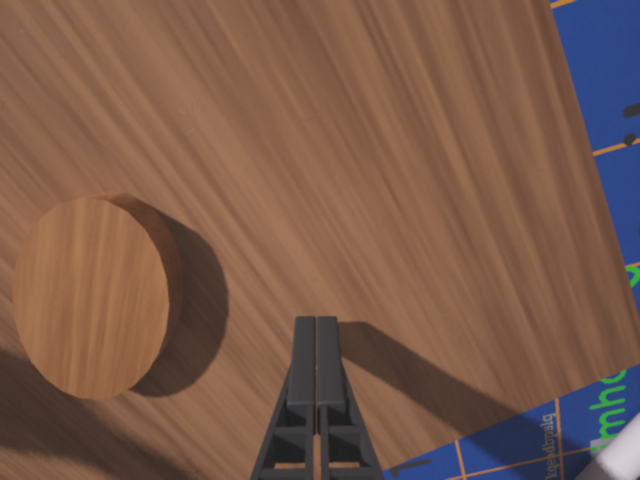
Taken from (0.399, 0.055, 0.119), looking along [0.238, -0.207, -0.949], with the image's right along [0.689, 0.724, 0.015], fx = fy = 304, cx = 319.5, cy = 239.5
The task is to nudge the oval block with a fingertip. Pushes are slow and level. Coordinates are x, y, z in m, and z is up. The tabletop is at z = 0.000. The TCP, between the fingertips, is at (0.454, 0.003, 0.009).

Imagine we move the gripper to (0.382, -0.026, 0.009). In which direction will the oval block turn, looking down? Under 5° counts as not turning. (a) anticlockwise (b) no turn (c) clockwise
a

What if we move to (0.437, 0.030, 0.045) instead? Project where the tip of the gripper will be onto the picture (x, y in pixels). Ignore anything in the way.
(344, 307)

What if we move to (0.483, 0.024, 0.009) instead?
(398, 341)
